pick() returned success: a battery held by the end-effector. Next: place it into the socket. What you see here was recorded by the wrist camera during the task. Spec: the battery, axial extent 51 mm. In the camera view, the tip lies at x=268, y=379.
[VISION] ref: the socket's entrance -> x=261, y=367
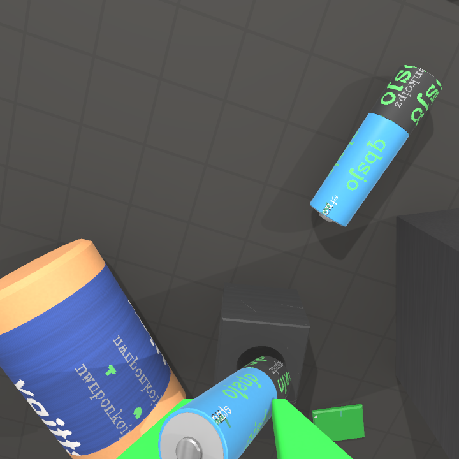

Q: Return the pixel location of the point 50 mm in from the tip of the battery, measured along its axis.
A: x=190, y=450

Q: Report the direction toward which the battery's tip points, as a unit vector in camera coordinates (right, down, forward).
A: [0.37, 0.12, 0.92]

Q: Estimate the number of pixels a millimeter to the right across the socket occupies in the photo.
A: 3.1

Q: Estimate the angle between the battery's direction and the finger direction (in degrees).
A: 30 deg

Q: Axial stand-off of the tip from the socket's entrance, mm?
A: 5.9 mm

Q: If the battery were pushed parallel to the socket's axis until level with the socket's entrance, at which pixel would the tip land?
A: x=266, y=367

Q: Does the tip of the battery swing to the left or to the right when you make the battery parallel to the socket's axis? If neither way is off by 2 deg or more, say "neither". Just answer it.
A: Left

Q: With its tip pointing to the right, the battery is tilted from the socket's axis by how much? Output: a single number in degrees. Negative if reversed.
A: 18

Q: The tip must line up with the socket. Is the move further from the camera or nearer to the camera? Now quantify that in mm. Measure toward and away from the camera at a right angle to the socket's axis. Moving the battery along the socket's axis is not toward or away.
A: Nearer, 0.3 mm

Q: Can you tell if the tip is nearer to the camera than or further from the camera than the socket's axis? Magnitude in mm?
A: Further, 0.3 mm

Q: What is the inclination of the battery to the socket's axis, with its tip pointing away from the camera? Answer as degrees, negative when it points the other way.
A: 27

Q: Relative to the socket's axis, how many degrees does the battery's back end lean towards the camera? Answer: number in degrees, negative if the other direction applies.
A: 27

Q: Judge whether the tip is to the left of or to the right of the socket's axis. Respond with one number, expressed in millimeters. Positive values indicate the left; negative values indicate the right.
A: -1.8

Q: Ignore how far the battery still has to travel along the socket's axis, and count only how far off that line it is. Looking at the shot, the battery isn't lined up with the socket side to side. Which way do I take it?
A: Left
